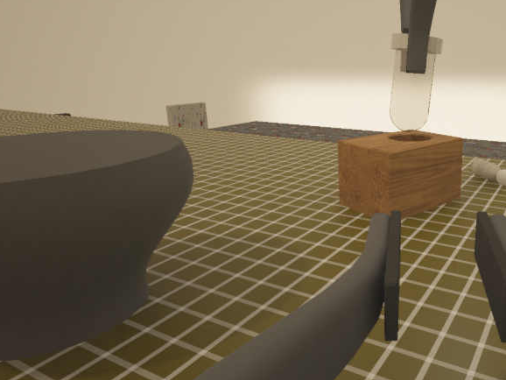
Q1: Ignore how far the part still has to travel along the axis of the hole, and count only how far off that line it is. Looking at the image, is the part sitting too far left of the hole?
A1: Yes
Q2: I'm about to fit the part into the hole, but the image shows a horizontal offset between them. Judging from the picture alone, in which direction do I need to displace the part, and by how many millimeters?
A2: Right, 2.3 mm.
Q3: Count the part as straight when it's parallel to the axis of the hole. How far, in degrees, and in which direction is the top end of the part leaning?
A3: 6° to the right
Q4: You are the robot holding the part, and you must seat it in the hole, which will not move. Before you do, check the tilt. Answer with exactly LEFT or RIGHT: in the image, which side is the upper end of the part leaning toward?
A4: RIGHT
